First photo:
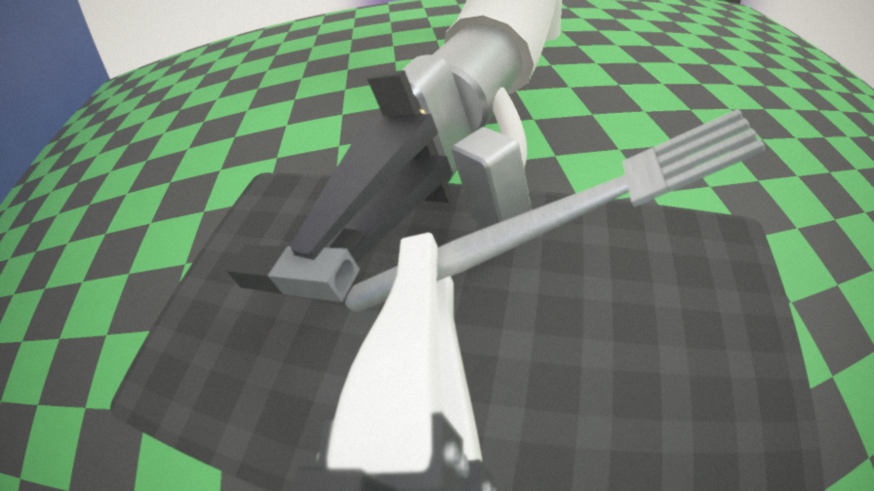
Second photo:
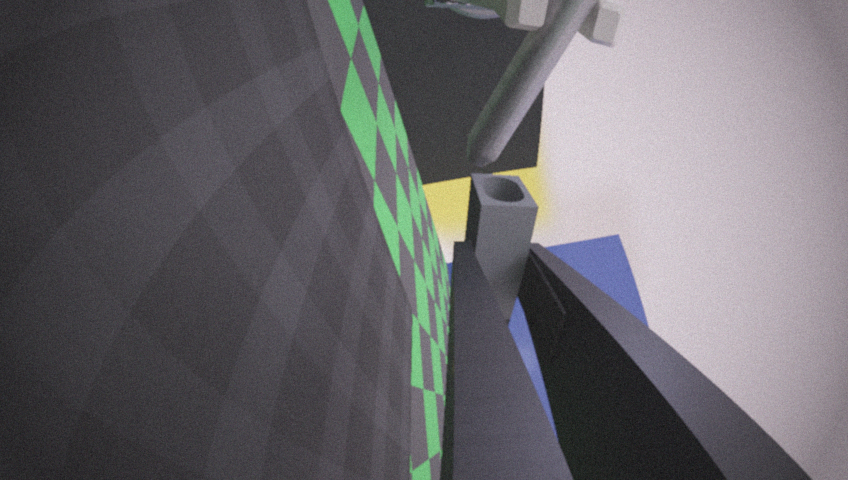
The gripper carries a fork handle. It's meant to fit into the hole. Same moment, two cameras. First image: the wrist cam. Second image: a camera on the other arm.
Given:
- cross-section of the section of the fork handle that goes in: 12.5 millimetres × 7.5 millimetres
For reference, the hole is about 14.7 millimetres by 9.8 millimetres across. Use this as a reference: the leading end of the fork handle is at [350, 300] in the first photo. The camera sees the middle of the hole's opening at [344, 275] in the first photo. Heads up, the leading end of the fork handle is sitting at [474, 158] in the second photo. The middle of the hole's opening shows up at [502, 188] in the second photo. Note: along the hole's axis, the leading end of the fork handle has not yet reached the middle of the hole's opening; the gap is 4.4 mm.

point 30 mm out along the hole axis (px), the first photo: [405, 280]
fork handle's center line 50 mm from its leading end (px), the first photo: [442, 262]
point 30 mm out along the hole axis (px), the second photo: [517, 64]
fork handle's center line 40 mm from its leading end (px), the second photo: [557, 23]
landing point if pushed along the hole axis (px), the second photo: [473, 174]
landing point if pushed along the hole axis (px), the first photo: [342, 299]
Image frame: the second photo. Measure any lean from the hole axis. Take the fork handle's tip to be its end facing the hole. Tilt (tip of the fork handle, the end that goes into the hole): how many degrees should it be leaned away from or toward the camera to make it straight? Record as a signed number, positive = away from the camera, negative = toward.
-3°
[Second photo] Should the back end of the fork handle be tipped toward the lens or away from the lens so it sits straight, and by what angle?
Away from the lens, 3°
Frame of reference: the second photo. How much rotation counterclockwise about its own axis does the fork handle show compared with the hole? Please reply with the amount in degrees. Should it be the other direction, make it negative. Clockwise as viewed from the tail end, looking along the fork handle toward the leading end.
0
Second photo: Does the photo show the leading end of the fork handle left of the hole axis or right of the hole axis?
left
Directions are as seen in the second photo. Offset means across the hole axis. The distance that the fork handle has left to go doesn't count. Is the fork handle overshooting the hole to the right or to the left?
left
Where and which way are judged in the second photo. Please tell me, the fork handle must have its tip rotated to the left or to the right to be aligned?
To the right.
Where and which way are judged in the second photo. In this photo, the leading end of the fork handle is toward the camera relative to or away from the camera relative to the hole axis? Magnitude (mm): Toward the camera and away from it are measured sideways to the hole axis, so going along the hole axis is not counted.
away, 7 mm
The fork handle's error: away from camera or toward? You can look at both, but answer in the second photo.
Away from the camera.
